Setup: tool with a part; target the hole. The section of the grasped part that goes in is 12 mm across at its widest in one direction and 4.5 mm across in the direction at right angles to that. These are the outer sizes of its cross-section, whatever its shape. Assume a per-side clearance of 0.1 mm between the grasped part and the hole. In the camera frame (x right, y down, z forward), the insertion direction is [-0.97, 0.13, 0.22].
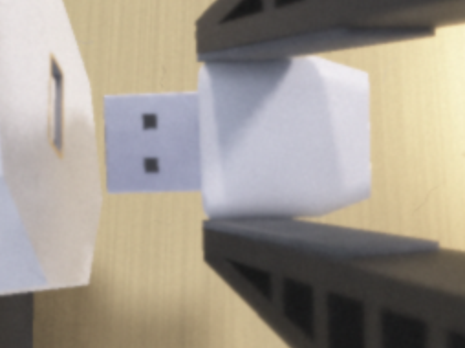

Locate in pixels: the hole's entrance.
[56, 105]
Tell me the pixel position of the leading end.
[108, 144]
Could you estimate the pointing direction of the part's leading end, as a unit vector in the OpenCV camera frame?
[-0.98, 0.02, 0.19]
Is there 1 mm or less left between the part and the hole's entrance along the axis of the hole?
No
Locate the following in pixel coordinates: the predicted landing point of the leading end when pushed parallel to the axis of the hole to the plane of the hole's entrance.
[57, 151]
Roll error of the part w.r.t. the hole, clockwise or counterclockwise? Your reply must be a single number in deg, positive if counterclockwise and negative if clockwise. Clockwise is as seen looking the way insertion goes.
31
